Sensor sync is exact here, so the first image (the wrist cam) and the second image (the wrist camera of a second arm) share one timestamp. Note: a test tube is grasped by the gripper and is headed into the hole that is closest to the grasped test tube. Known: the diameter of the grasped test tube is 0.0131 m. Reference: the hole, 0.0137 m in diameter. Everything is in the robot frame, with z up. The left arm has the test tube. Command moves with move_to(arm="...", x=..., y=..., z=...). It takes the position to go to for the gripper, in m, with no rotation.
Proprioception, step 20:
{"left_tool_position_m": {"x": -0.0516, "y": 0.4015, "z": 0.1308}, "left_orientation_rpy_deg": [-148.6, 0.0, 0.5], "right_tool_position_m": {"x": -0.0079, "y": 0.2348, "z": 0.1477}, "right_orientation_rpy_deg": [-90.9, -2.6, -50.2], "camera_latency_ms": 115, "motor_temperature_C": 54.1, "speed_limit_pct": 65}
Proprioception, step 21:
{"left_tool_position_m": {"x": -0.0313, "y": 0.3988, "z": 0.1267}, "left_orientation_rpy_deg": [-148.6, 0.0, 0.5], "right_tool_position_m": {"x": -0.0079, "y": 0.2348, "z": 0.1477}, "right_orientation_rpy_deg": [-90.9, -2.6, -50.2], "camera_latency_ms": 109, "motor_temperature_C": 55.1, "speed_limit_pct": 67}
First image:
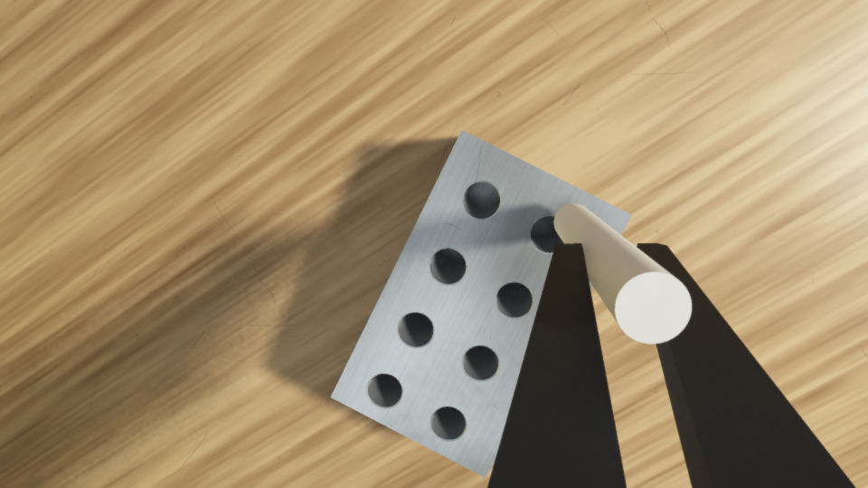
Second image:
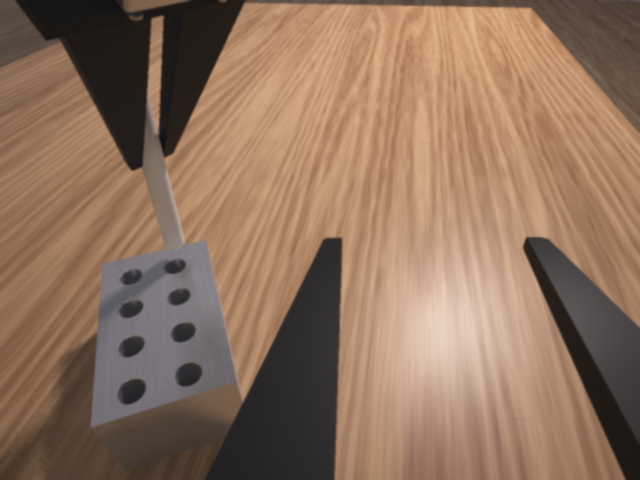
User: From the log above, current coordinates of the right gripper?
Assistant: {"x": -0.0079, "y": 0.2348, "z": 0.1477}
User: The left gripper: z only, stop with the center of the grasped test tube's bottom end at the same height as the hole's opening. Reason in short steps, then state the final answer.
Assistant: Now at {"x": -0.0313, "y": 0.3988, "z": 0.1267}
Move by {"x": 0.0000, "y": 0.0000, "z": -0.0116}
x: -0.0313 + 0.0000 = -0.0313
y: 0.3988 + 0.0000 = 0.3988
z: 0.1267 - 0.0116 = 0.1151
Answer: move_to(arm="left", x=-0.0313, y=0.3988, z=0.1151)
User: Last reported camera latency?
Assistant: 109 ms
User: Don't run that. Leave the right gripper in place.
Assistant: move_to(arm="right", x=-0.0079, y=0.2348, z=0.1477)
